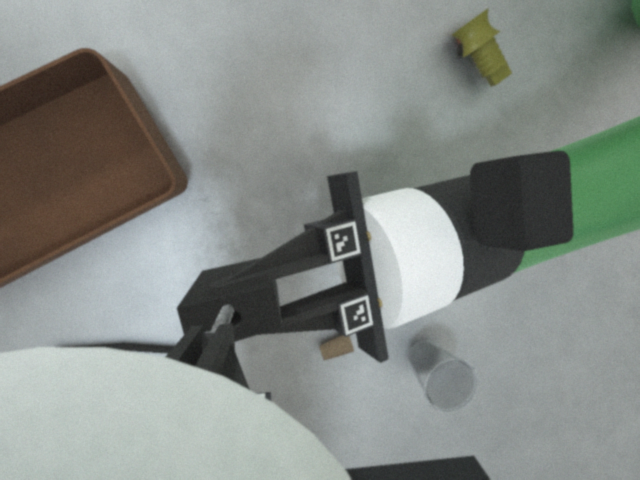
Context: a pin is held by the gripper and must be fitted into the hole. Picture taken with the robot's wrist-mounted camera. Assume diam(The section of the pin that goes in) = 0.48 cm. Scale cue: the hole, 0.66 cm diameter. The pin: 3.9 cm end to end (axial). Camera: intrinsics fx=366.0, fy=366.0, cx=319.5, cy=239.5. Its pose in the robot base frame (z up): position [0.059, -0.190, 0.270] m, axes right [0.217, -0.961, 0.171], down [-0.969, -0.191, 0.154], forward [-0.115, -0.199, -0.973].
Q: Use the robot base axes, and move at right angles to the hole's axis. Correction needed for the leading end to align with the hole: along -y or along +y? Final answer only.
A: -y

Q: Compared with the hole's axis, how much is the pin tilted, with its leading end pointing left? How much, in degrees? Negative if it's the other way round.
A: -3

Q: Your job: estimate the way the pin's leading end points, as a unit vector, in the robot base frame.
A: [0.02, -0.07, -1.00]

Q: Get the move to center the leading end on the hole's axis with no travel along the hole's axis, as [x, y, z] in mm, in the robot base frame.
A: [-6.5, -2.2, 0.0]

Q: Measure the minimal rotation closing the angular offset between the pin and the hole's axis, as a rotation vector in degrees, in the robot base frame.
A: [3, 1, 0]

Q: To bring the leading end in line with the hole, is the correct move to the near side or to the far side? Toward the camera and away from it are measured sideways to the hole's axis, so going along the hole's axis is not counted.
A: far side

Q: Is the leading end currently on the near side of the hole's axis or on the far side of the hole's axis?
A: near side

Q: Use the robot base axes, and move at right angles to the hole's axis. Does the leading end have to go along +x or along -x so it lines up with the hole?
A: -x
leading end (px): [230, 304]
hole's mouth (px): [233, 318]
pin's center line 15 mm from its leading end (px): [224, 318]
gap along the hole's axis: 2.1 mm
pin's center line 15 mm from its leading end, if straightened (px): [226, 318]
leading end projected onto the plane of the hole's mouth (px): [230, 303]
